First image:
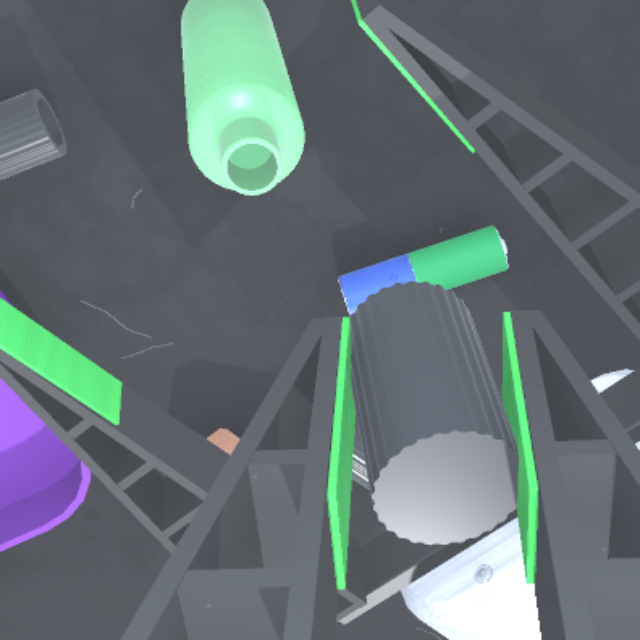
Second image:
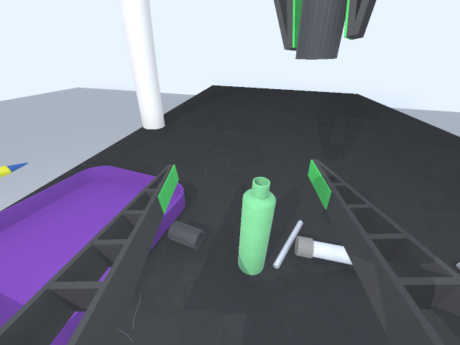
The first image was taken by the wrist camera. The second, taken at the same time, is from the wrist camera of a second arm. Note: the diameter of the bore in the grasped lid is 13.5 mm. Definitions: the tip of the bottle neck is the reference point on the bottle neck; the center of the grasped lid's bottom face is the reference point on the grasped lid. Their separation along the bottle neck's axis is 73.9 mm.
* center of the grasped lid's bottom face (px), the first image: (408, 336)
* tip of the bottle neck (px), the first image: (252, 167)
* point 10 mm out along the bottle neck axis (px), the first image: (256, 189)
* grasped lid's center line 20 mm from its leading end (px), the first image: (434, 431)
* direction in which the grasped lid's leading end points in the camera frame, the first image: [-0.14, -0.59, 0.79]
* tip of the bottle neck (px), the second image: (261, 181)
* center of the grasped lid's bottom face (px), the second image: (315, 58)
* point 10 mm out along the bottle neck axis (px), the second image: (263, 168)
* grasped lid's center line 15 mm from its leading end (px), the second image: (322, 17)
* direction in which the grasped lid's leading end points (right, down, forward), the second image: [0.03, 0.85, 0.52]
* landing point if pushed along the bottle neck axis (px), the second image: (287, 187)
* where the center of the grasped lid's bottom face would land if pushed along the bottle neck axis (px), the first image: (334, 130)
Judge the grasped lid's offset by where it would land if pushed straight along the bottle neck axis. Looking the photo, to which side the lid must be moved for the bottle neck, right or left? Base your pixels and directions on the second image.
Left
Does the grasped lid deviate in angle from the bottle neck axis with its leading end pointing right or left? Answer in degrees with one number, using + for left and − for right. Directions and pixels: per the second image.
-3
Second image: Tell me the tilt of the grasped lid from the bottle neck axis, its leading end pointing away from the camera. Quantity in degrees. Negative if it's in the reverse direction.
2
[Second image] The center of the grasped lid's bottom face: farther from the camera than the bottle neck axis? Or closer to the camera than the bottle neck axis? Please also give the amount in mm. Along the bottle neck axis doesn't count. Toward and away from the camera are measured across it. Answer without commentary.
1.1 mm closer
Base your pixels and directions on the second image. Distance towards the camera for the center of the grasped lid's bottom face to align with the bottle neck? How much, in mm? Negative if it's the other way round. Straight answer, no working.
-1.1
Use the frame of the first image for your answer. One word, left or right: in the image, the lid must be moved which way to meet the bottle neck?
left
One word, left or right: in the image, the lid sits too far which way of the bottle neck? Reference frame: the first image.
right
